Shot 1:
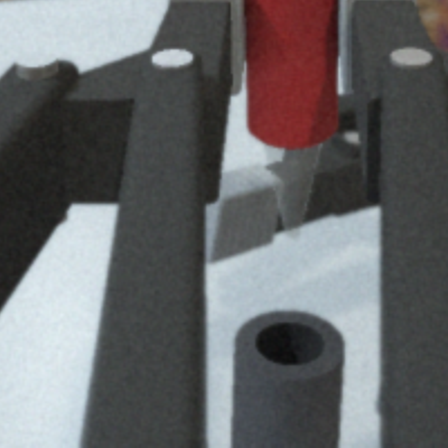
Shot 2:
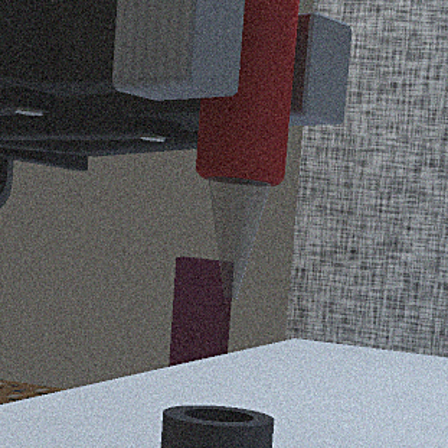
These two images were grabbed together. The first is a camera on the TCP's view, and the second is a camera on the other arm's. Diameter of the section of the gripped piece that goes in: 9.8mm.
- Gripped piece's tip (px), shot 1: [292, 235]
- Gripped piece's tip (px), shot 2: [230, 297]

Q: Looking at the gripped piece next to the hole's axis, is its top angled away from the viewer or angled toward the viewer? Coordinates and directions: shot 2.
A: Away
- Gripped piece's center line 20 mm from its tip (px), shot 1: [292, 118]
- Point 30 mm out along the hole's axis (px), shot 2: [233, 226]
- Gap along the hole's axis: 18.9 mm
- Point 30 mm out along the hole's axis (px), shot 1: [298, 170]
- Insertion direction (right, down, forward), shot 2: [-0.10, 0.98, 0.18]
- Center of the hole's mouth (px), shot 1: [289, 343]
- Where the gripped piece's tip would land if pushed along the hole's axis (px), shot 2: [221, 415]
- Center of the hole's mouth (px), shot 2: [219, 415]
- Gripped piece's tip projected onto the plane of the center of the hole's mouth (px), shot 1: [287, 342]

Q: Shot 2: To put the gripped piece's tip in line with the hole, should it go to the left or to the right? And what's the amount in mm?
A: Left, 0.4 mm
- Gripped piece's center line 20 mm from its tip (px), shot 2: [240, 168]

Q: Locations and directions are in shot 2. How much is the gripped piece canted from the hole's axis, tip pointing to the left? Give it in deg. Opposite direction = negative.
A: 0.2
